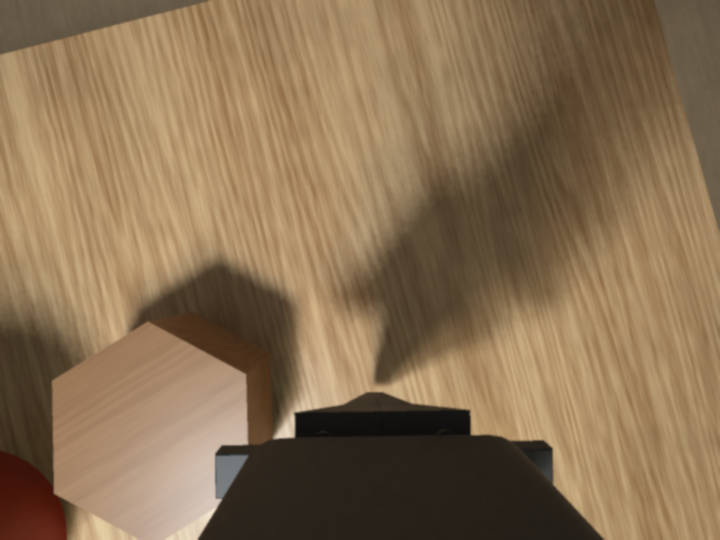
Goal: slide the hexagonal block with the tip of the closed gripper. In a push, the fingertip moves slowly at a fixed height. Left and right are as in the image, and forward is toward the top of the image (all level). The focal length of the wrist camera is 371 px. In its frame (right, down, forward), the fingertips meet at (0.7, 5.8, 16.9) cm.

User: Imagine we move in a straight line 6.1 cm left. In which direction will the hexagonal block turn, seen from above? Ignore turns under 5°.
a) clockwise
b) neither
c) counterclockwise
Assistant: b
